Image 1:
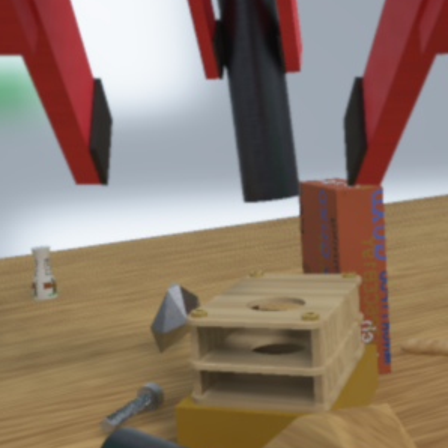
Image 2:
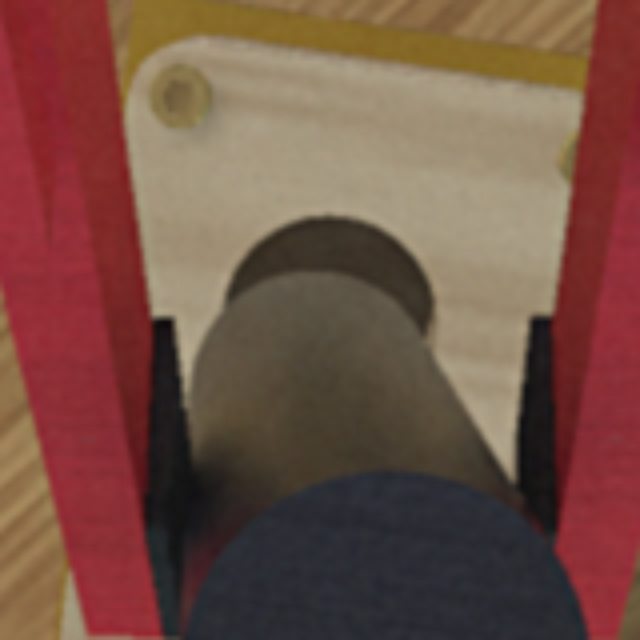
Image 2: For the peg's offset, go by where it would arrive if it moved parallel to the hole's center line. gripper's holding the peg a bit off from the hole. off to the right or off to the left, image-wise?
to the left
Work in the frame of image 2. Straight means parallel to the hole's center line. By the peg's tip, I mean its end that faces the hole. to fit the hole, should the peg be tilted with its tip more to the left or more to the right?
right
